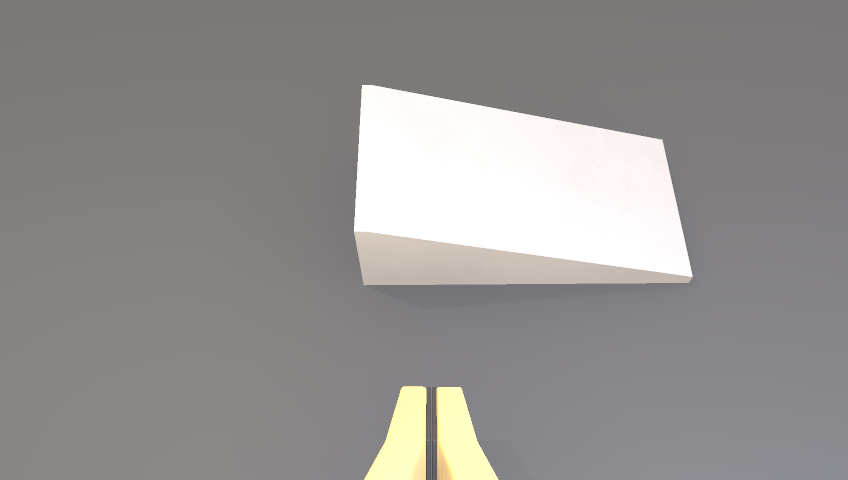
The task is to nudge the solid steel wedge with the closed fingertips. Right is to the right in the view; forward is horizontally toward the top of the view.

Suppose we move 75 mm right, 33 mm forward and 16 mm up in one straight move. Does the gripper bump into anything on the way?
No

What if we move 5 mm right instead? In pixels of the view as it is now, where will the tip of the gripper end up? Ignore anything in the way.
[458, 430]
